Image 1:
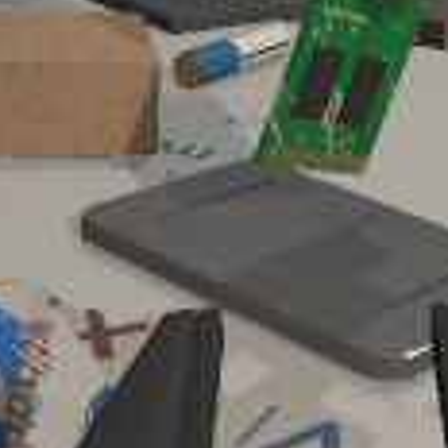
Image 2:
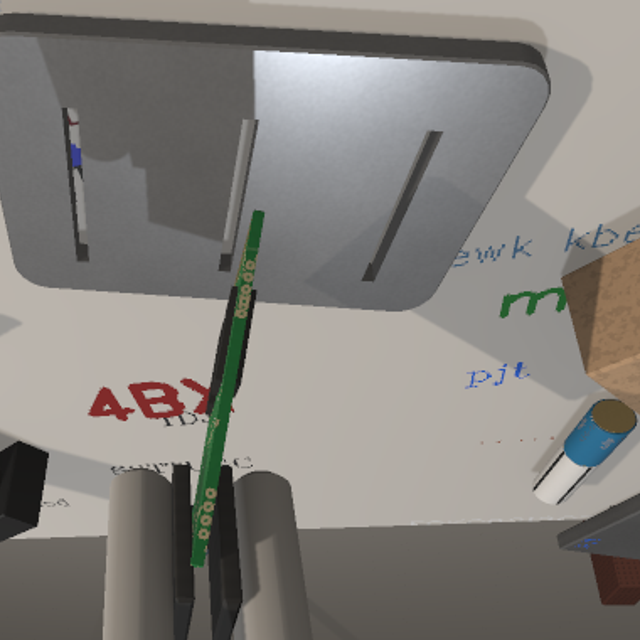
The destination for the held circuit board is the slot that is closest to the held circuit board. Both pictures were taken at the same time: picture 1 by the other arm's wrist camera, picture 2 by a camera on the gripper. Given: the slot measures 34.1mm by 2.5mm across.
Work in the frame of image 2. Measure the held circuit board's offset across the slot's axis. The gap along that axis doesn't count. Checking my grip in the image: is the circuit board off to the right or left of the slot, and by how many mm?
Right, 1.7 mm

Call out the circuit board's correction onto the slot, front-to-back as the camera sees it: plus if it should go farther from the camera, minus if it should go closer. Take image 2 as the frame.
+2.2 mm

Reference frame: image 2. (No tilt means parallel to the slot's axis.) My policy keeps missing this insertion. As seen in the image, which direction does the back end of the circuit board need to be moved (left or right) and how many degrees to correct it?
Right, 8.4 degrees

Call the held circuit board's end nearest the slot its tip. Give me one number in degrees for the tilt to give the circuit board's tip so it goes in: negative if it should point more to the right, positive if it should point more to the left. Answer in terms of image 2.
+8.4°

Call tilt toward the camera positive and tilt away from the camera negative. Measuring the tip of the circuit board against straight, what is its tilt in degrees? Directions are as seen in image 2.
+16.8°

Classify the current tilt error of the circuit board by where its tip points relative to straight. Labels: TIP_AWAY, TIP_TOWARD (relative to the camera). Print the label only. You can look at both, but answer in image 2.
TIP_TOWARD

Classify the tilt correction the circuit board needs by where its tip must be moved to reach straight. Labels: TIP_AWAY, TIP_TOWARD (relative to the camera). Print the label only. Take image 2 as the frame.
TIP_AWAY
